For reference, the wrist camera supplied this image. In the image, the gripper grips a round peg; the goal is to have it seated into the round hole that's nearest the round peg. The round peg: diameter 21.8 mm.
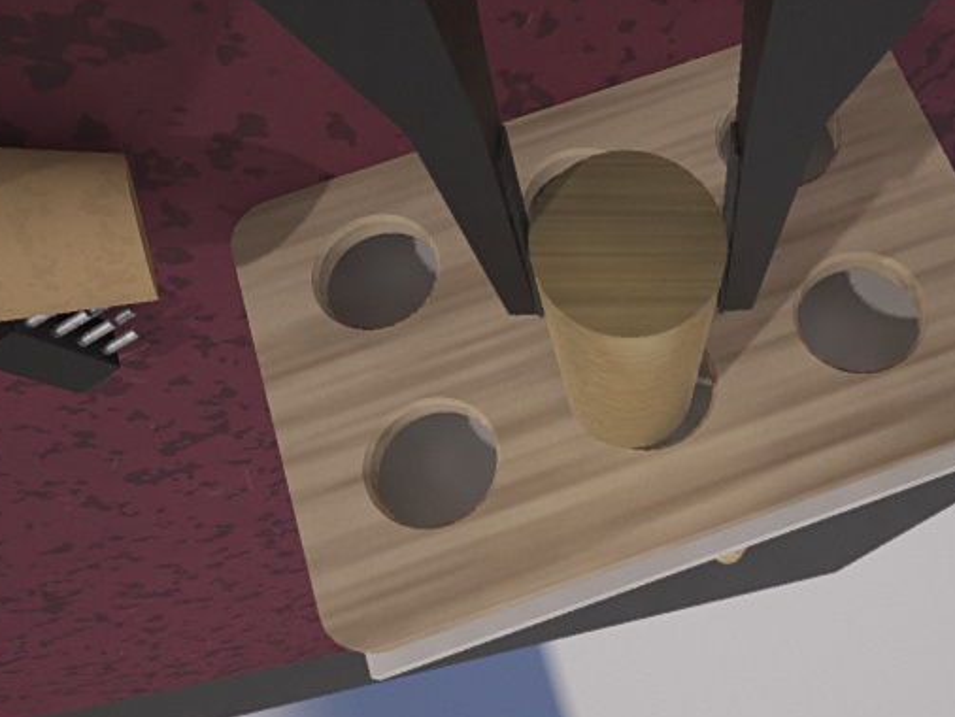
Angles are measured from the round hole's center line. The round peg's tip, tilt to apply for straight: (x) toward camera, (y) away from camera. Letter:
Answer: x
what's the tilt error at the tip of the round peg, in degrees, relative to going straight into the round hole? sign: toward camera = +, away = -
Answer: -9°
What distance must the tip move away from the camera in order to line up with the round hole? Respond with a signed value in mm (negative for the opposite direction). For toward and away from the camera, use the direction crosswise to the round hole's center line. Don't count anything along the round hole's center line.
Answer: 0.2
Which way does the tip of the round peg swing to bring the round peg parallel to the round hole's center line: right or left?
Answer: right
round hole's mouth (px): (649, 385)
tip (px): (629, 386)
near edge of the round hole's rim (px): (664, 443)
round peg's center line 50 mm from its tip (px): (628, 264)
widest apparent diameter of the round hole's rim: 127 px
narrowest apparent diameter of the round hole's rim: 117 px
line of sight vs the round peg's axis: 16 degrees
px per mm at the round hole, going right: 5.7
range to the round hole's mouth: 15.4 cm
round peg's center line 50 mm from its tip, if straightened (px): (580, 213)
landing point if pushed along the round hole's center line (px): (631, 391)
